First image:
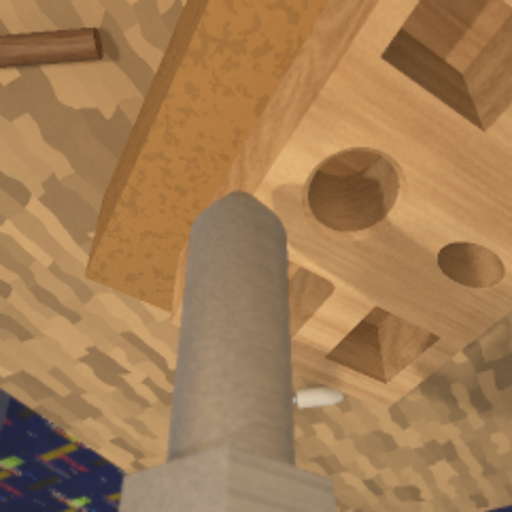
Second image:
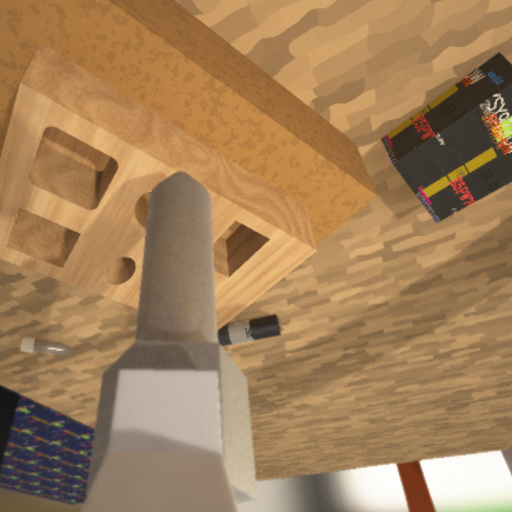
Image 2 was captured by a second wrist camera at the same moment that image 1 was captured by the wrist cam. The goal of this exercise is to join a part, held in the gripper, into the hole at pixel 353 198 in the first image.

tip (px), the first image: (239, 206)
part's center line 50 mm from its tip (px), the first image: (234, 360)
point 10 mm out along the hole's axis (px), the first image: (357, 220)
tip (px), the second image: (180, 181)
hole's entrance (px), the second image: (160, 215)
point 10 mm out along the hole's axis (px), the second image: (159, 230)
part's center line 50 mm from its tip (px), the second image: (178, 281)
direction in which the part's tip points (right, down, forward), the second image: [0.00, -0.83, 0.56]
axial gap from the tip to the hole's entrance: 17 mm
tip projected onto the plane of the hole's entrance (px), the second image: (181, 155)
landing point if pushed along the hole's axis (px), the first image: (240, 166)

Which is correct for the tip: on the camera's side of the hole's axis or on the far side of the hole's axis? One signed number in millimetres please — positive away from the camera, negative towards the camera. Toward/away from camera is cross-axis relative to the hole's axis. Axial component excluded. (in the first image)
-13

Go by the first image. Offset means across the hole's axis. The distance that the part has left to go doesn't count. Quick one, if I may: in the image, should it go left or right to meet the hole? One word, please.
right

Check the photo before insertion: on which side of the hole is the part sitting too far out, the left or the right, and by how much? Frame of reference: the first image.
The left, 29 mm

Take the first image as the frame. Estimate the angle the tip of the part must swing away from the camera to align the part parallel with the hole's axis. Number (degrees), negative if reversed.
0

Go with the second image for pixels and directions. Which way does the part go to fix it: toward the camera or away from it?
Away from the camera, 31 mm.
